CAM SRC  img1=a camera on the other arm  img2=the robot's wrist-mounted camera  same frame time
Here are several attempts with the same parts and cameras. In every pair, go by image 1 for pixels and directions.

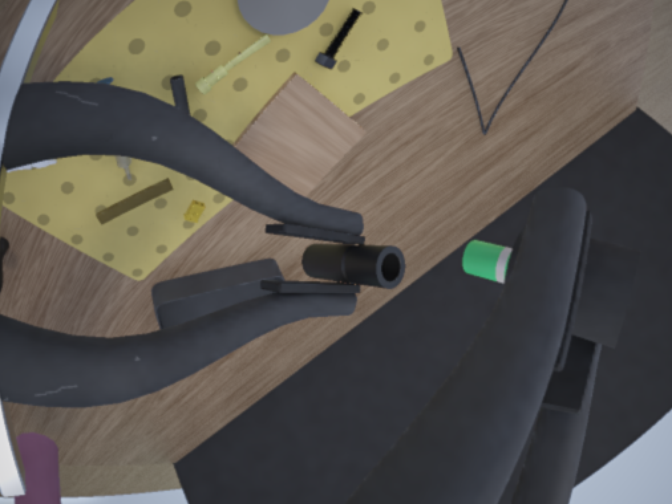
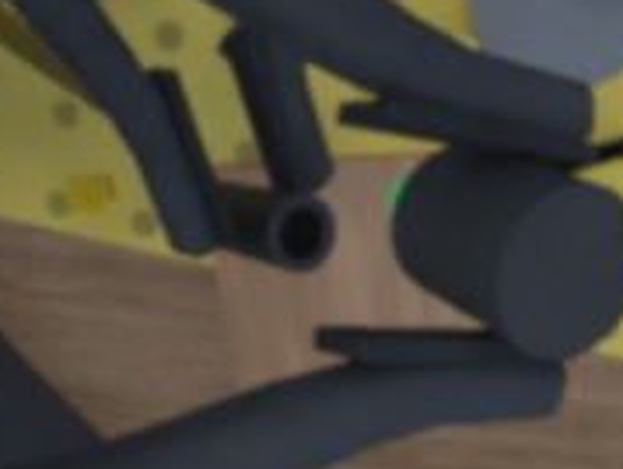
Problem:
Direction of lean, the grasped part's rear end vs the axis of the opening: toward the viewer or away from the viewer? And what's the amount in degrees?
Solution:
Away, 4°
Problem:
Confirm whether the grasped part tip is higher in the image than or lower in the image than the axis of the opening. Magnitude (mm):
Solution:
Higher, 4.3 mm
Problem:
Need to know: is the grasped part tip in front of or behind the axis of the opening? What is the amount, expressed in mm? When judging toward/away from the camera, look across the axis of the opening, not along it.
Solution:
In front, 6.6 mm
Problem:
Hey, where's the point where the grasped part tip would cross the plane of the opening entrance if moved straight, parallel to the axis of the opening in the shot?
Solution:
(376, 250)

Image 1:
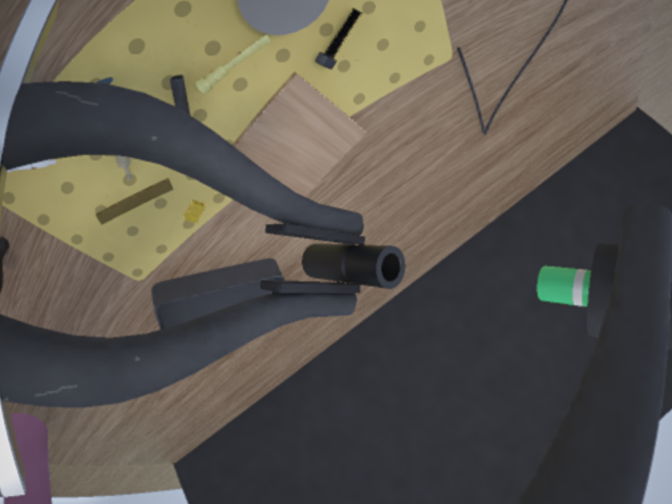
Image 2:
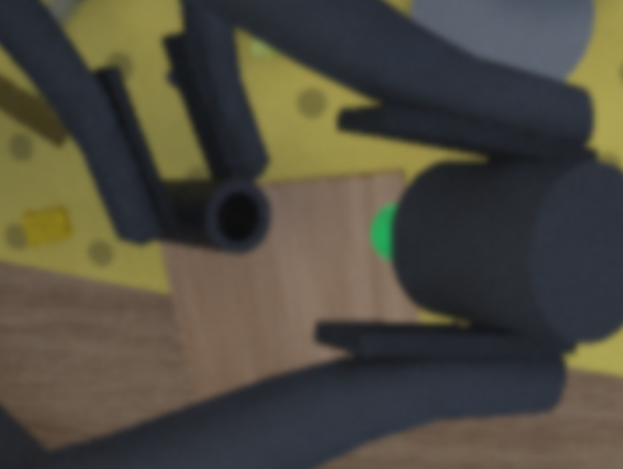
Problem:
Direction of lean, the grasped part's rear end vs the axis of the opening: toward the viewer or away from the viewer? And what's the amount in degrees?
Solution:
0°
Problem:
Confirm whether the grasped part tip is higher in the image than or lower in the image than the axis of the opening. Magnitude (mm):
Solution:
0.0 mm
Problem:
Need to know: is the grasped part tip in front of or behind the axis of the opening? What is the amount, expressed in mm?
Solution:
0.0 mm
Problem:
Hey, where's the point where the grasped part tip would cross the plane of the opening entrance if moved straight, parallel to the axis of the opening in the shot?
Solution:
(391, 267)

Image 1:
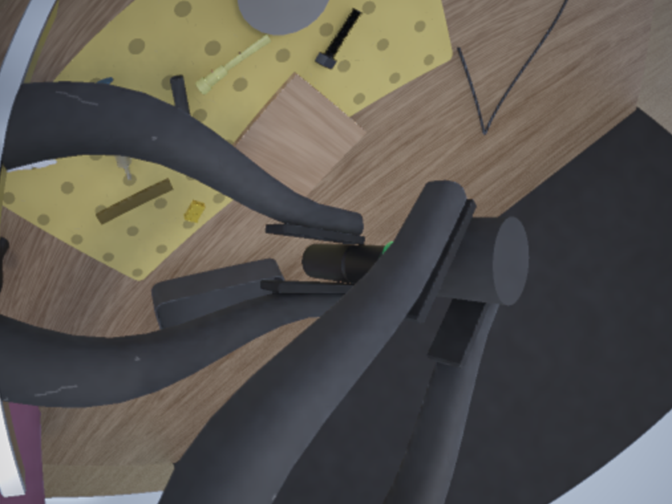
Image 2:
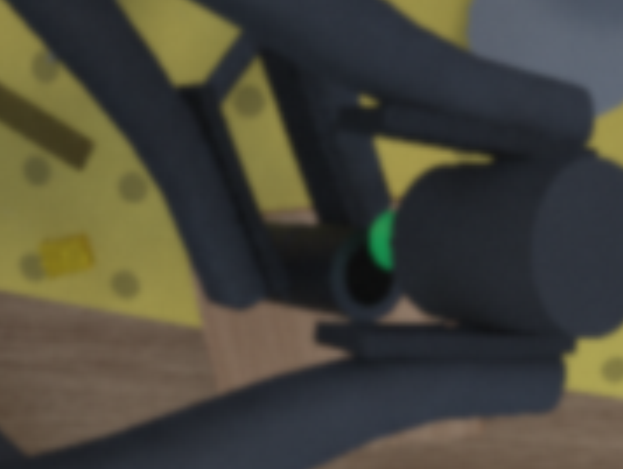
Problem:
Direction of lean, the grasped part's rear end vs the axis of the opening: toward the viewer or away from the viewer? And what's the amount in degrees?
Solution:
Toward, 1°
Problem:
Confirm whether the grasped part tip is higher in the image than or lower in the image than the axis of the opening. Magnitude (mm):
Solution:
Higher, 3.5 mm
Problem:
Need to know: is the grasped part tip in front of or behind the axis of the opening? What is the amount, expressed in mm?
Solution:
In front, 3.5 mm
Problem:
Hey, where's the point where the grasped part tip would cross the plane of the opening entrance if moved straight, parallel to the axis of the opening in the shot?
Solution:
(384, 254)

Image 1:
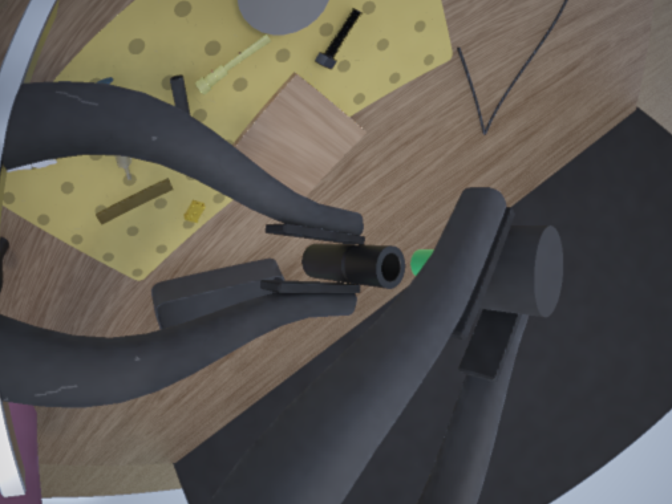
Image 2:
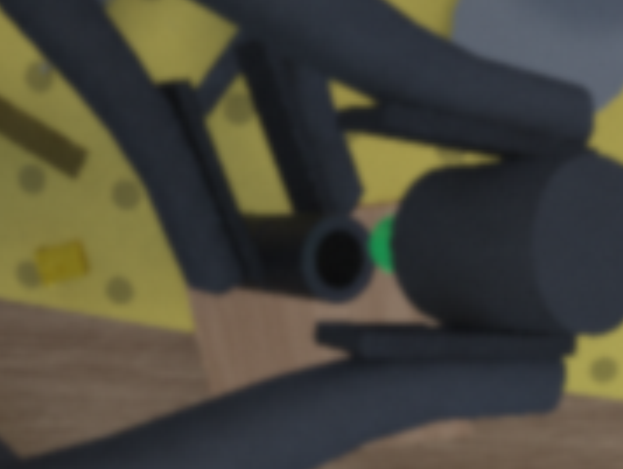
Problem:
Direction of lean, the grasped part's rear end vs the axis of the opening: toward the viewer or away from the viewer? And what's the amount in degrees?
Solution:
Toward, 2°
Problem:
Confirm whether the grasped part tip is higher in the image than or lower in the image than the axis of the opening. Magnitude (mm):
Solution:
Higher, 1.8 mm
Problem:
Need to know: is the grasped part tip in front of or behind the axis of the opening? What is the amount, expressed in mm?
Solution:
In front, 1.8 mm
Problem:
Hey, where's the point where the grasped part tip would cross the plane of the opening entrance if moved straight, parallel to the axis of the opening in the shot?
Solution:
(387, 260)

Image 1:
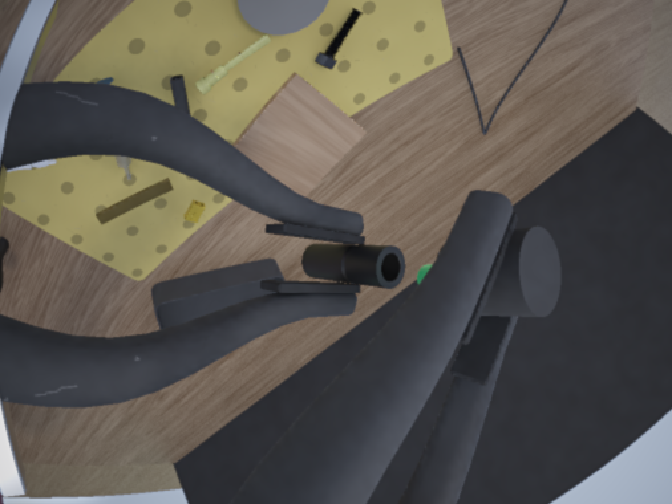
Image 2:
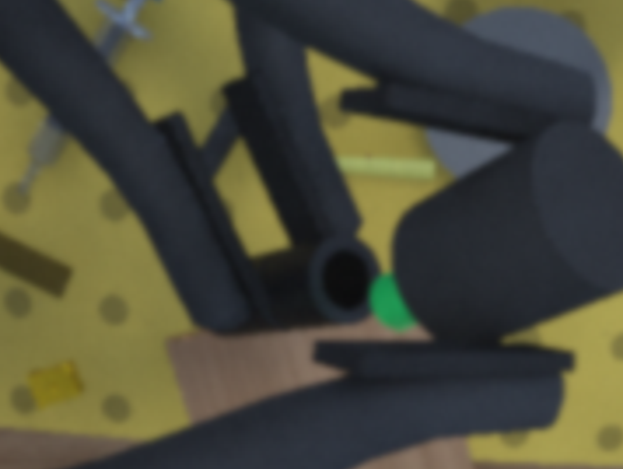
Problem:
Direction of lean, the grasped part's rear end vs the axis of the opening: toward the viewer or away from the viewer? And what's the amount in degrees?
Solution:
Toward, 10°
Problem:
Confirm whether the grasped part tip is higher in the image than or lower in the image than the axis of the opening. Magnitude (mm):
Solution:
Lower, 2.0 mm
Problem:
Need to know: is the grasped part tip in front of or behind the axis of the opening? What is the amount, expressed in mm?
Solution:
Behind, 3.4 mm
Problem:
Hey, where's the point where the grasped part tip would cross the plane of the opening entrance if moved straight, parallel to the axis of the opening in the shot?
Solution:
(398, 275)
